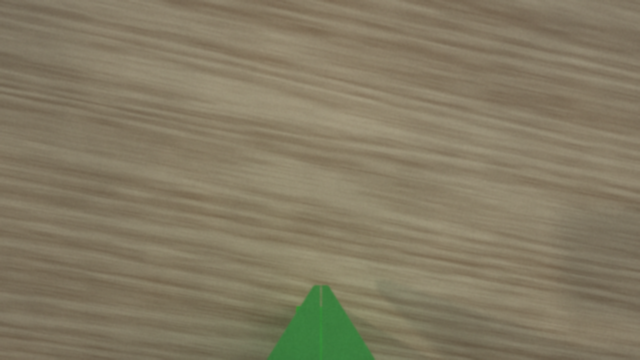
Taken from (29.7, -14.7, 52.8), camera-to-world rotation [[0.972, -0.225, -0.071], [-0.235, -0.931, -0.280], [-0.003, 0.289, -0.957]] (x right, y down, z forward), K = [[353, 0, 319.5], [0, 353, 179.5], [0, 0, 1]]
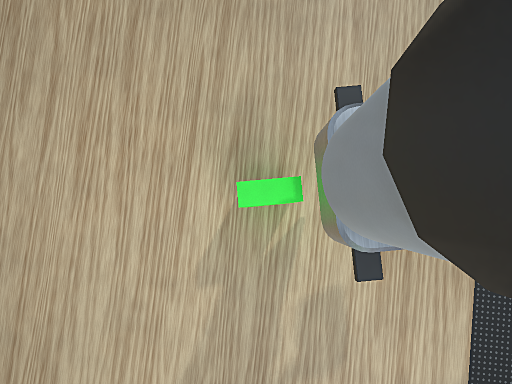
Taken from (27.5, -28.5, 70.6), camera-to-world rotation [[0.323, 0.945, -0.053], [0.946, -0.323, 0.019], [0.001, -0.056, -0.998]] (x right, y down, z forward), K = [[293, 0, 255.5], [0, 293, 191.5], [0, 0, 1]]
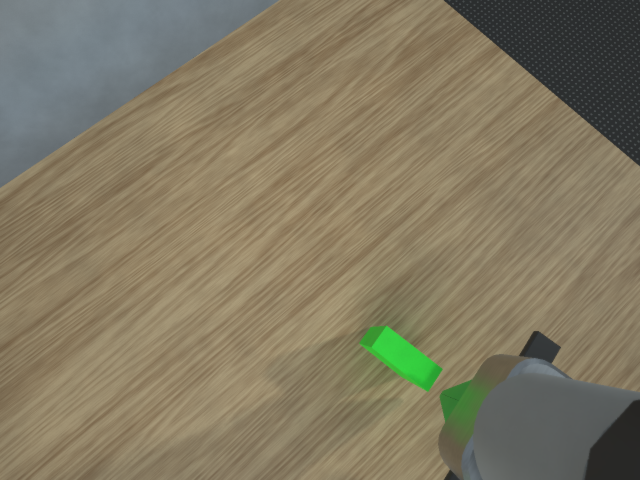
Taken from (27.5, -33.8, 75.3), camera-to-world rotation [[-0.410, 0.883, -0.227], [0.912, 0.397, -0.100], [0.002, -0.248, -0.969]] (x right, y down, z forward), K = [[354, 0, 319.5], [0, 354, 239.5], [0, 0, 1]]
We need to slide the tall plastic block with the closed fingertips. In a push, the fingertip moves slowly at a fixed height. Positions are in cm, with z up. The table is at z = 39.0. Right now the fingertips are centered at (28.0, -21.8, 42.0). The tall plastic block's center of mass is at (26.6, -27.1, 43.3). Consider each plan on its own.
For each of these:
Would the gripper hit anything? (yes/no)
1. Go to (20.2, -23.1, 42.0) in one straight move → no
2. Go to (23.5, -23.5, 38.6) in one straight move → yes
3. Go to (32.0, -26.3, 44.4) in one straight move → no
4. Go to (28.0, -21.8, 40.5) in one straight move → no
